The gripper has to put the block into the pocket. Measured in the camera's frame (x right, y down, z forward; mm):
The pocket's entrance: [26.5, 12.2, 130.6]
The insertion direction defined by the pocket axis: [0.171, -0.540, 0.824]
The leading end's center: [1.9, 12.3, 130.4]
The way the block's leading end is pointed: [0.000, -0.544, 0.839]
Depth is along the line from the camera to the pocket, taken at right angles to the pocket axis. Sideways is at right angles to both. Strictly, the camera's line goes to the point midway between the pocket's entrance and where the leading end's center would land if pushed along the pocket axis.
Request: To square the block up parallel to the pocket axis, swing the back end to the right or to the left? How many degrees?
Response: left, 9.8 deg
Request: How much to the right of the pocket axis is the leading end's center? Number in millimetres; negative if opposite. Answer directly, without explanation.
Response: -24.2
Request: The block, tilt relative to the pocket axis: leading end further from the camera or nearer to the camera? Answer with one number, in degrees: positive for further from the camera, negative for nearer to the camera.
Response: +0.7
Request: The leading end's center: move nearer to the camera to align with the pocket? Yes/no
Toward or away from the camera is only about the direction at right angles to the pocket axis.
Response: yes
